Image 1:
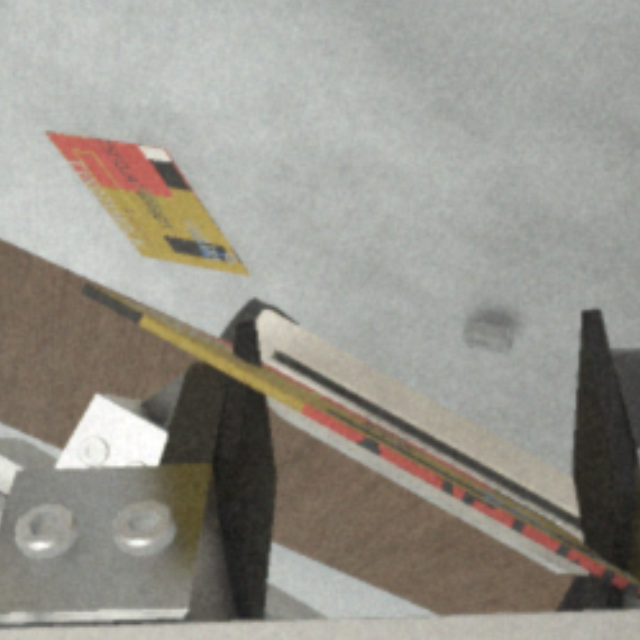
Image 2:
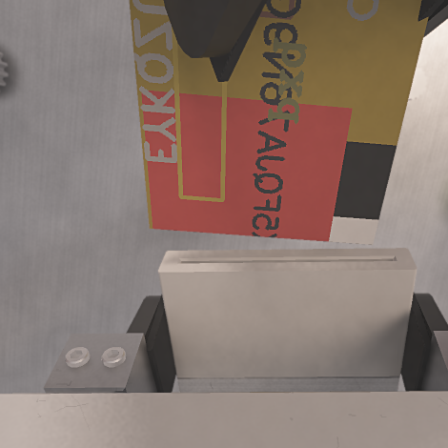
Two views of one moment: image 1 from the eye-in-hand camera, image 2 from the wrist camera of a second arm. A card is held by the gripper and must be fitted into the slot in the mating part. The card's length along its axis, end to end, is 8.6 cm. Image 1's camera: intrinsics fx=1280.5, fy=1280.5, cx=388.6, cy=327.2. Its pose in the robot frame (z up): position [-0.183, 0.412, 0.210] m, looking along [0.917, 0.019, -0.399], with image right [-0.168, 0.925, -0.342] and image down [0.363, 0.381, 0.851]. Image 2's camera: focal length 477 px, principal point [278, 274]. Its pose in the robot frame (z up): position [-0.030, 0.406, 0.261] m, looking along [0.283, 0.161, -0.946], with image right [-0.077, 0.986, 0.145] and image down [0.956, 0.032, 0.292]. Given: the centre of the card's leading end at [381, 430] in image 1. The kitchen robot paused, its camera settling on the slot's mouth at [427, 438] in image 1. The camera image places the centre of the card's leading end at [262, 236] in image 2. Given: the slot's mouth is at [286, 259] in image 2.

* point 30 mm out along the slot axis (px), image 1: [423, 414]
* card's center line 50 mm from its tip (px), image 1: [381, 439]
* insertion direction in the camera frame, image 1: [0.04, 0.19, 0.98]
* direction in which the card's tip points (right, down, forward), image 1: [0.00, 0.06, 1.00]
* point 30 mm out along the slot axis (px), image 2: [285, 143]
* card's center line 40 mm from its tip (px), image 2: [276, 60]
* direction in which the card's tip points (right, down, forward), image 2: [-0.09, 0.80, 0.60]
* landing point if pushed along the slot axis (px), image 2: [263, 265]
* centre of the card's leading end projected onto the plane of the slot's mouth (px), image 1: [384, 435]

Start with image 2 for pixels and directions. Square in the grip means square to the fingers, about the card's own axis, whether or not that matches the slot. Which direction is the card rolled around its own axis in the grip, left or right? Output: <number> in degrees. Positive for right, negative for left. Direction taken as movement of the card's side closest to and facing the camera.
-31

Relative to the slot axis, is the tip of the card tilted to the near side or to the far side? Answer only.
far side

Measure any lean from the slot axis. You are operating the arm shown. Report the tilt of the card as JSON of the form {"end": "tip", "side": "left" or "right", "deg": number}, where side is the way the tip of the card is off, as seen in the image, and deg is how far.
{"end": "tip", "side": "left", "deg": 6}

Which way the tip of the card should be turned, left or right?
It should be turned to the right.

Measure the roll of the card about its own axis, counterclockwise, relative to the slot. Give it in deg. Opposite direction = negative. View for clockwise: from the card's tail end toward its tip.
1

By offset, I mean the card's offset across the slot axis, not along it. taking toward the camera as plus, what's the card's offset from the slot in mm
+2.7 mm

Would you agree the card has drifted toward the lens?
Yes
